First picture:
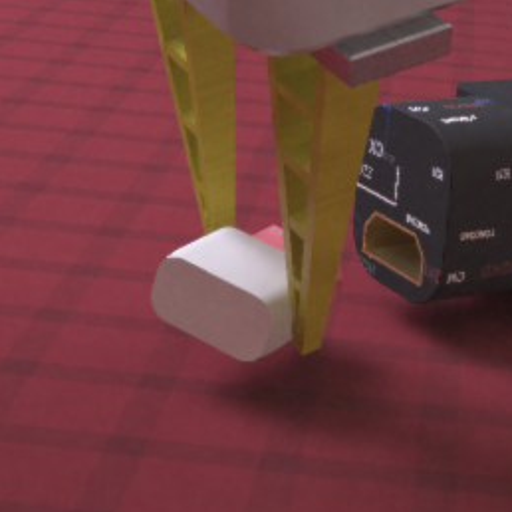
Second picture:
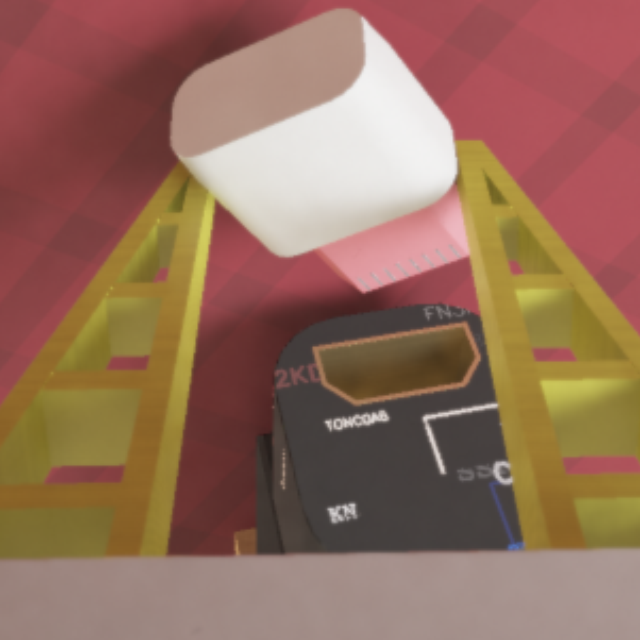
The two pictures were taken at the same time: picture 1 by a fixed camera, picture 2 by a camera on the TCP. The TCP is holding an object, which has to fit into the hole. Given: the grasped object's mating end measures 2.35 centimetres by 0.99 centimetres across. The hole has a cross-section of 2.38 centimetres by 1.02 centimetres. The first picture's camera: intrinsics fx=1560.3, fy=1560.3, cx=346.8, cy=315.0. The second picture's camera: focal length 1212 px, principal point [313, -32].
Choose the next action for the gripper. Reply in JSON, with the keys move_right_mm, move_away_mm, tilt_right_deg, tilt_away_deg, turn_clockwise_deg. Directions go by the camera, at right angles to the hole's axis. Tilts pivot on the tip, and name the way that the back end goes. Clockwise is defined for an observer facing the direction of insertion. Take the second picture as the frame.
{"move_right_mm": -0.1, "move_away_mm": -0.1, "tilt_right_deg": 30, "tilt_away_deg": 14, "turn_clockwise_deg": -13}

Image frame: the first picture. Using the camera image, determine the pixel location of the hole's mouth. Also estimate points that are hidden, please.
[393, 245]

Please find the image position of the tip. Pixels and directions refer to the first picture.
[298, 258]

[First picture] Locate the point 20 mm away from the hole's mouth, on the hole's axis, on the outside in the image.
[320, 255]

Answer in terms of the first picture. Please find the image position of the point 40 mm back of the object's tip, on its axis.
[210, 308]

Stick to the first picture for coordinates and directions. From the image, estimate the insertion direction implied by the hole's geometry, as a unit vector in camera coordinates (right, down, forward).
[0.85, -0.14, 0.51]

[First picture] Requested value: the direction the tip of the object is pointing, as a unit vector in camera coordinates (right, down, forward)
[0.43, -0.29, 0.86]

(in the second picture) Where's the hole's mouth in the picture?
[400, 364]

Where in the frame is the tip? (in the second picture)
[412, 245]

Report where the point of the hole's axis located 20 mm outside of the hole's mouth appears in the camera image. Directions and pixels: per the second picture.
[409, 274]

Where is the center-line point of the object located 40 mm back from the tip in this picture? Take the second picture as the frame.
[265, 82]

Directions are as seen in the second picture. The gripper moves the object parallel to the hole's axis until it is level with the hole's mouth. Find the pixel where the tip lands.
[401, 363]

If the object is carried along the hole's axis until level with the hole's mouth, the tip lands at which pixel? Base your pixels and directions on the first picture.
[392, 245]

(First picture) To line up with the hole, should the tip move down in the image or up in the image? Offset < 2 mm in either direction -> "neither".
neither

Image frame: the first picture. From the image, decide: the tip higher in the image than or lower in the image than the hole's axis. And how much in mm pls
0.0 mm
